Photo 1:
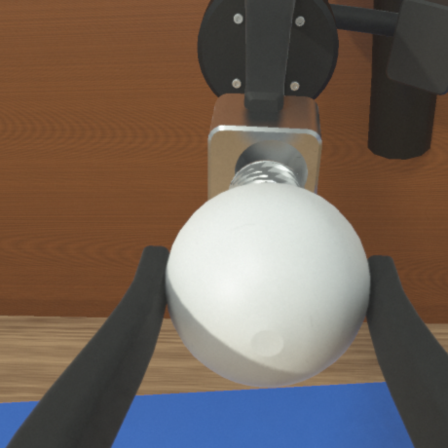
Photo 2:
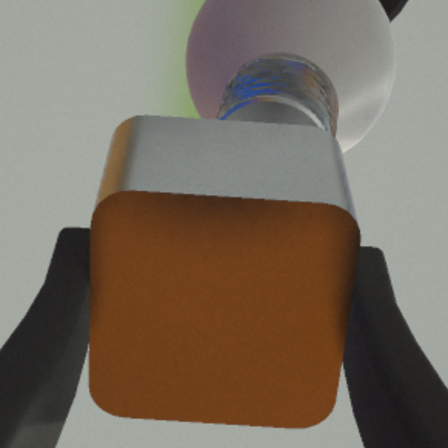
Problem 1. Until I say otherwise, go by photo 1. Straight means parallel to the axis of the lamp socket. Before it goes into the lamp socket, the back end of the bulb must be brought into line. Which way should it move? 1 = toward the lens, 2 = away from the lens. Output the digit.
2
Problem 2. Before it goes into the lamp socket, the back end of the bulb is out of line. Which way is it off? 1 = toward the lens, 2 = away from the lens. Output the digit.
1
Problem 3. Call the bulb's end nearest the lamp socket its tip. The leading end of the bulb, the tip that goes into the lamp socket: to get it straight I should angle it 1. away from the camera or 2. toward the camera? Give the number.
2
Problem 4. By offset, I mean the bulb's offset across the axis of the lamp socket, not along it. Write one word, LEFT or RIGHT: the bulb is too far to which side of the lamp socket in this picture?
LEFT
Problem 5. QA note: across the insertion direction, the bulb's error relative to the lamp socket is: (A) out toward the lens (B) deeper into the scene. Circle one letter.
A
